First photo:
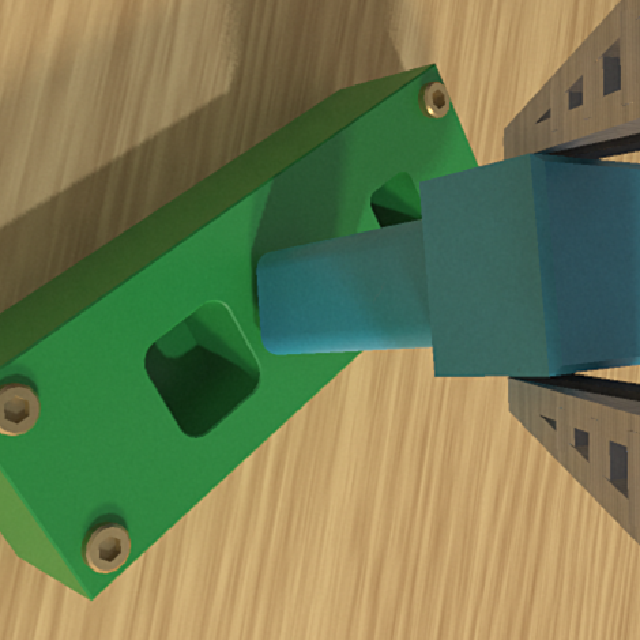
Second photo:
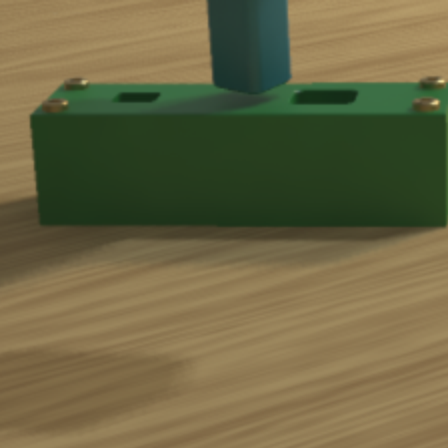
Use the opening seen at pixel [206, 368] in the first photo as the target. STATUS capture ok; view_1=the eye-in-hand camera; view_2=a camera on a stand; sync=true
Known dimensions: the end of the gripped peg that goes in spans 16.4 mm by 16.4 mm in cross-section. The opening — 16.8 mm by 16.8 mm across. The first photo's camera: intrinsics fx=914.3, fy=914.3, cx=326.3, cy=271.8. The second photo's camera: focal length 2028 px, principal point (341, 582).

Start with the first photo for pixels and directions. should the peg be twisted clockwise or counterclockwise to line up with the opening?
counterclockwise

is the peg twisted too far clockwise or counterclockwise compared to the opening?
clockwise

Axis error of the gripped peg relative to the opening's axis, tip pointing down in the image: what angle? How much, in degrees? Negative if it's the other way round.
4

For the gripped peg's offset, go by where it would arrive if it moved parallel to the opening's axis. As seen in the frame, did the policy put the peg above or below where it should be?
Above

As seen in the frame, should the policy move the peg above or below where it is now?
Below

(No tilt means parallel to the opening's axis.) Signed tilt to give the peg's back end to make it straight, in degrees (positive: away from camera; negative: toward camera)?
+3°

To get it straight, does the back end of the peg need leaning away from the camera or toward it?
Away from the camera

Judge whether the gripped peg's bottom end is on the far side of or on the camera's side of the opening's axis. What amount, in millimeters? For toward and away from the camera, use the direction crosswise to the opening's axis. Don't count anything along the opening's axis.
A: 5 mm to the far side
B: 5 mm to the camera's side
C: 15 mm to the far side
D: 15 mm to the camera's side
C
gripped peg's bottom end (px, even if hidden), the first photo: (299, 302)
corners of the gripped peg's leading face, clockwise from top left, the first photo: (257, 256), (333, 255), (340, 345), (263, 351)
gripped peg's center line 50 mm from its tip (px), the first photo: (538, 271)
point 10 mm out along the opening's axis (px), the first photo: (241, 372)
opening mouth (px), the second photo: (323, 96)
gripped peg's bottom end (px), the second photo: (252, 83)
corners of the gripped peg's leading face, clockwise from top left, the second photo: (211, 86), (248, 70), (293, 79), (256, 95)
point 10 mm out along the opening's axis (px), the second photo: (322, 57)
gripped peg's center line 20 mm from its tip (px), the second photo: (247, 5)
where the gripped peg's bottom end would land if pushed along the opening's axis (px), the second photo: (252, 97)
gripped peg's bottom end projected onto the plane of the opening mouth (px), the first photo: (286, 302)
